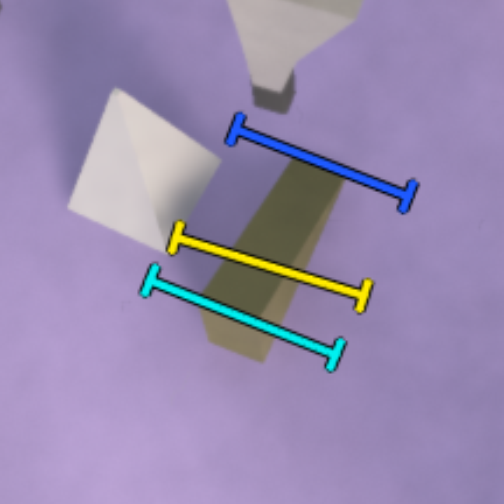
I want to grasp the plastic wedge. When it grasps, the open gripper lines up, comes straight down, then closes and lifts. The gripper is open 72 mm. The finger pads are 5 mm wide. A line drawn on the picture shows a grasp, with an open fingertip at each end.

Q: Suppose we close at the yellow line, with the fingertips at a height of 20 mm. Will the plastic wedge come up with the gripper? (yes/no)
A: yes
